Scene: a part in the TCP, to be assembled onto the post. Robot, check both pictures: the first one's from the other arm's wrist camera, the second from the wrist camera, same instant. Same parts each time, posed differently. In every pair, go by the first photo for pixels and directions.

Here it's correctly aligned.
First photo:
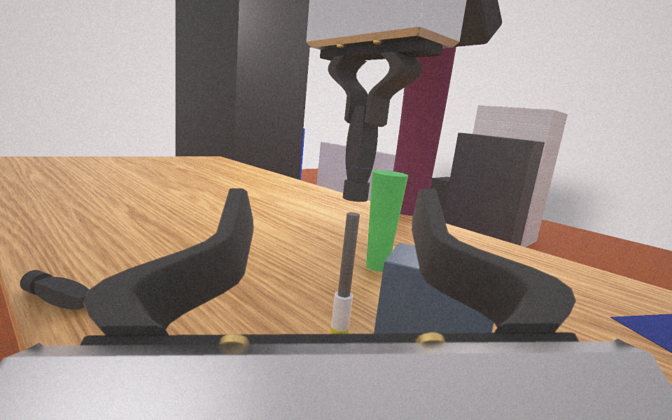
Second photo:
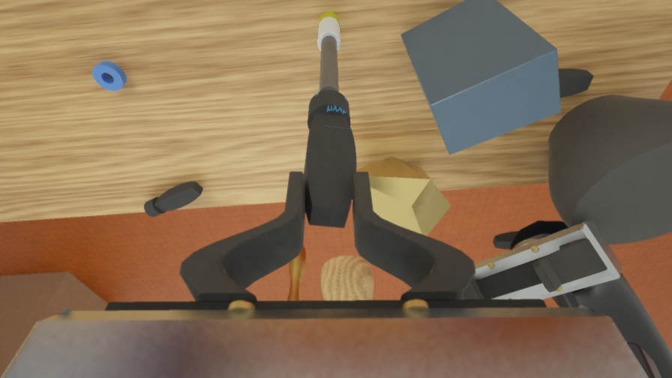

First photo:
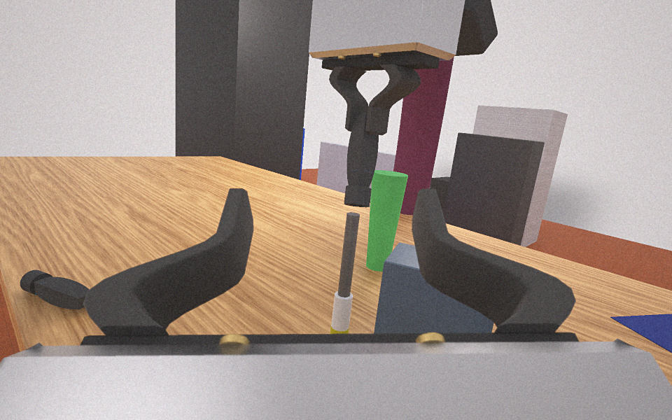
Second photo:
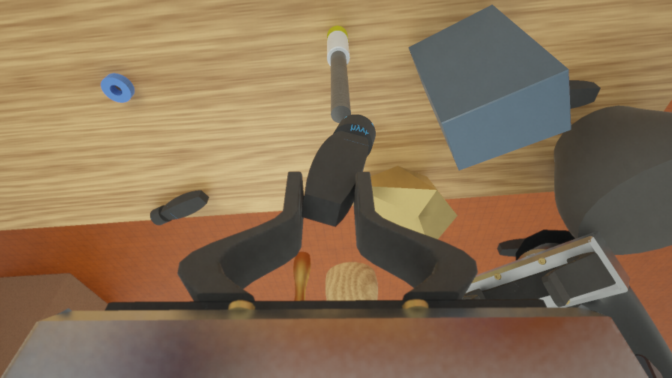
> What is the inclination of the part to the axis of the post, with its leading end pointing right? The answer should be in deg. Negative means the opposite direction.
1
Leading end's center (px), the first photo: (356, 205)
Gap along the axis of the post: 8.4 mm

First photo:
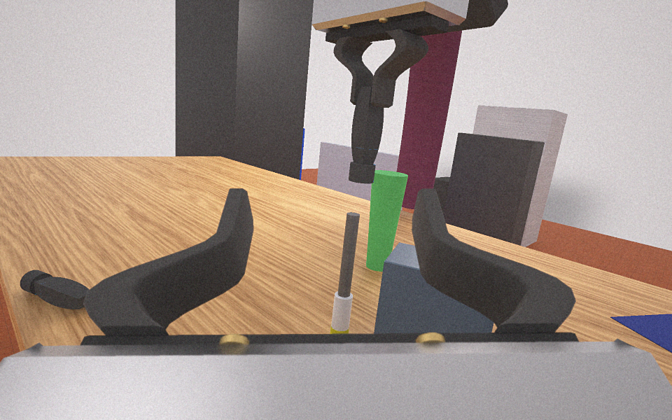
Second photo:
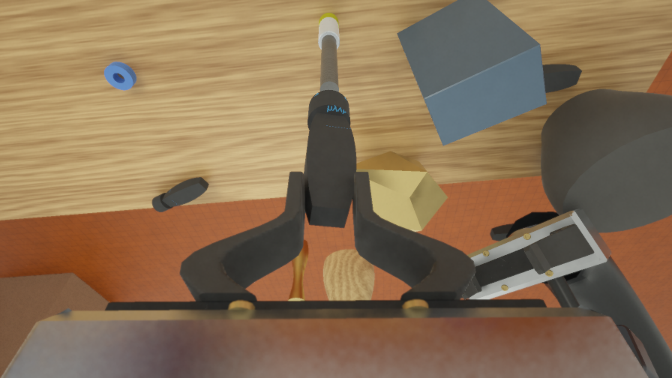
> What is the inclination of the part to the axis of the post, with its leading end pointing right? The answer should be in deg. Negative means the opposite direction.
0
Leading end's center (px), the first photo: (360, 181)
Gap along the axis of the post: 23.9 mm

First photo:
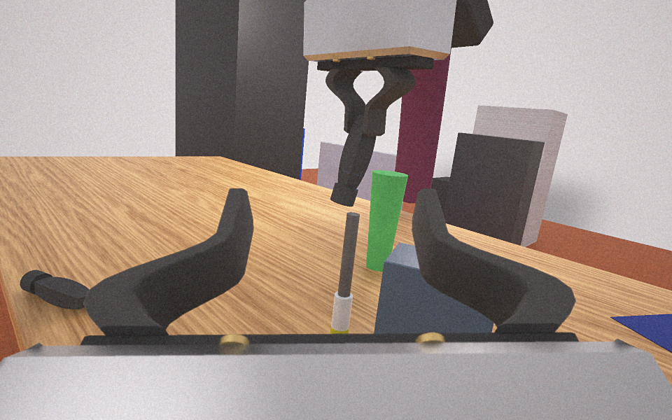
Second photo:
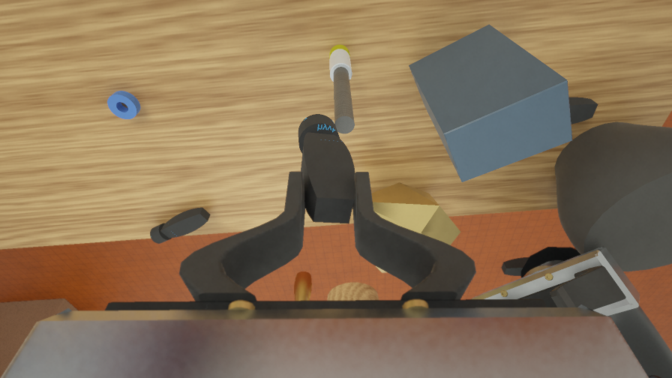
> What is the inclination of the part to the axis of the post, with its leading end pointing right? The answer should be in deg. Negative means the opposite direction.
-11
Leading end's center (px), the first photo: (341, 202)
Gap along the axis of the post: 5.4 mm

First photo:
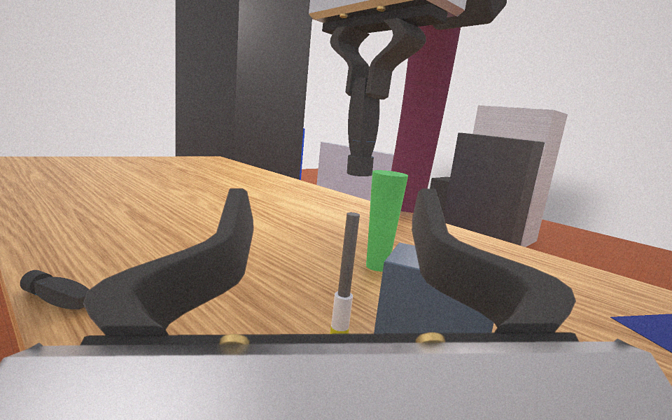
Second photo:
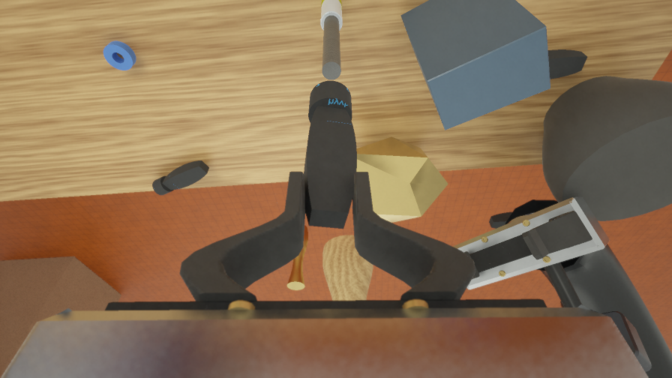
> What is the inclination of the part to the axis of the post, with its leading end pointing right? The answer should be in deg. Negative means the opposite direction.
3
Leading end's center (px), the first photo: (359, 174)
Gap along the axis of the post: 29.0 mm
